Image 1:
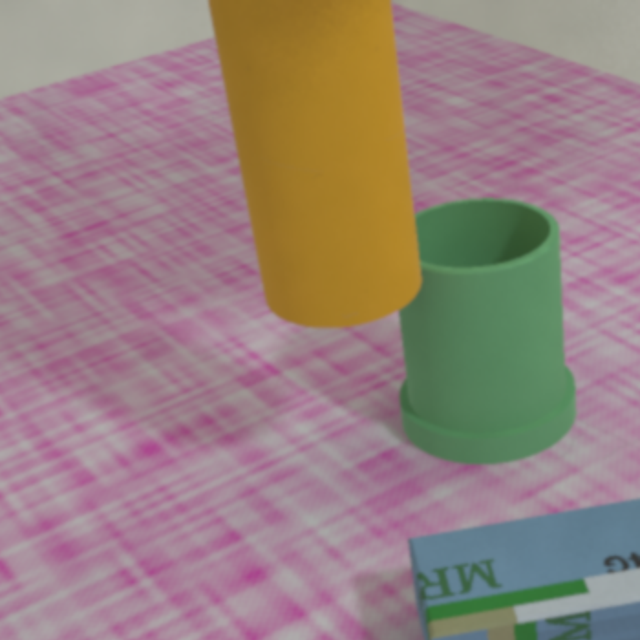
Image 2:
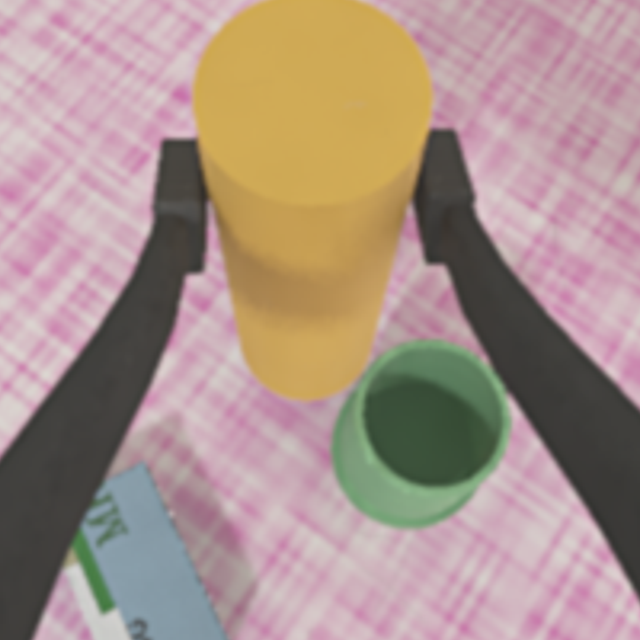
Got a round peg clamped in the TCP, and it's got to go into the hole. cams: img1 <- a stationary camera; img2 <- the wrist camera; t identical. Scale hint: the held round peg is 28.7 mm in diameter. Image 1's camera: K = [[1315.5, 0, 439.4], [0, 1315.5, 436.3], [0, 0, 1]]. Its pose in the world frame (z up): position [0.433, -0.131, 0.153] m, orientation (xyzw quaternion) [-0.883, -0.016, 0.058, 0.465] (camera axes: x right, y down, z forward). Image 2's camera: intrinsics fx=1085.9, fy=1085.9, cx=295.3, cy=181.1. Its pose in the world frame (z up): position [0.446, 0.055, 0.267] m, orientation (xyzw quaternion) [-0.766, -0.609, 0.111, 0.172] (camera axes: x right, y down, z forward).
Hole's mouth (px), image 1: x=474, y=232
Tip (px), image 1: x=343, y=286
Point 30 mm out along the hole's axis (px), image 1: x=462, y=82
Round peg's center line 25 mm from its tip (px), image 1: x=324, y=159
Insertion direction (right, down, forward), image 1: [0.09, 0.82, 0.56]
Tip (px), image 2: x=305, y=333
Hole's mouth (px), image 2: x=432, y=415
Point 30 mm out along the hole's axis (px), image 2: x=458, y=382
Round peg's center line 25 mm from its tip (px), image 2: x=306, y=300
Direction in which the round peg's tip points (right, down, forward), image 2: [0.00, 0.39, 0.92]
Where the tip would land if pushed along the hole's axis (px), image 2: x=305, y=334
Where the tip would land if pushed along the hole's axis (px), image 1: x=343, y=290
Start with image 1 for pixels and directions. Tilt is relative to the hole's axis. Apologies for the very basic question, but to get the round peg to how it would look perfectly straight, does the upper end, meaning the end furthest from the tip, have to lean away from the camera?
Yes
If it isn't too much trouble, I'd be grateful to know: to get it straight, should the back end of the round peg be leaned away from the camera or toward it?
Away
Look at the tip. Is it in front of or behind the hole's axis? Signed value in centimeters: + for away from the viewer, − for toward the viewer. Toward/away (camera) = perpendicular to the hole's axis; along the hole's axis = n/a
-1.80
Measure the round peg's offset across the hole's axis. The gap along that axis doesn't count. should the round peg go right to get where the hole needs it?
yes
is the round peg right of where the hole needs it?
no
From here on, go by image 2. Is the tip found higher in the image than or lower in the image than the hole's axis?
Higher
